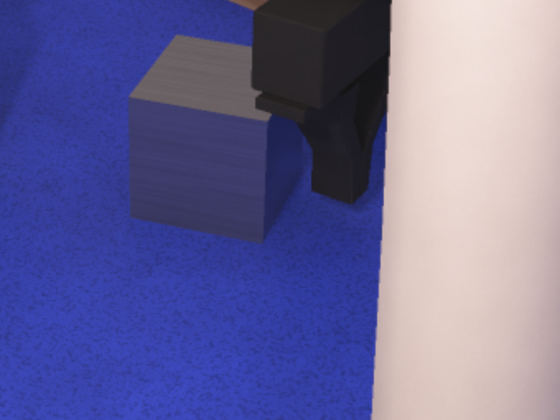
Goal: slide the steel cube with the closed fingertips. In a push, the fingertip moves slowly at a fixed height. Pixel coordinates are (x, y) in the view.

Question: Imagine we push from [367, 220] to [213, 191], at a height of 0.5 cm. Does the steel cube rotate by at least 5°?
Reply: Yes
